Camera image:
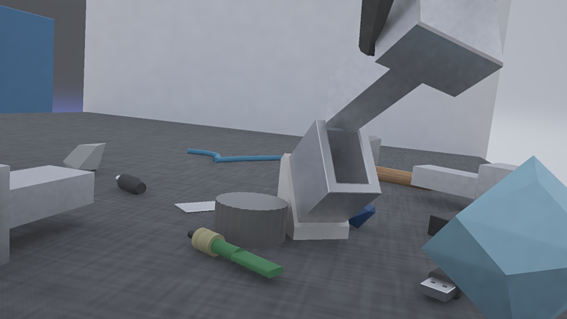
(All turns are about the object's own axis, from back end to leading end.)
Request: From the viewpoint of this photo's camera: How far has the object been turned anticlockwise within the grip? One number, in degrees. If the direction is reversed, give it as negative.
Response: -23
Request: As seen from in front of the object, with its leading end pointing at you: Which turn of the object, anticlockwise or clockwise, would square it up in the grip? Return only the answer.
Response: Clockwise
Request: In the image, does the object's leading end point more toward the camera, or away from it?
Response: Away
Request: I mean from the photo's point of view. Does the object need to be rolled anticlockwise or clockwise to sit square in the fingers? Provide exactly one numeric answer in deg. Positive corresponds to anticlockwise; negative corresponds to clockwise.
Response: 23
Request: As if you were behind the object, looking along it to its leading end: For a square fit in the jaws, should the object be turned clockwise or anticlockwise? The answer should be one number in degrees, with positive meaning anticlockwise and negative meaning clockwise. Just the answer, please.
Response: 23
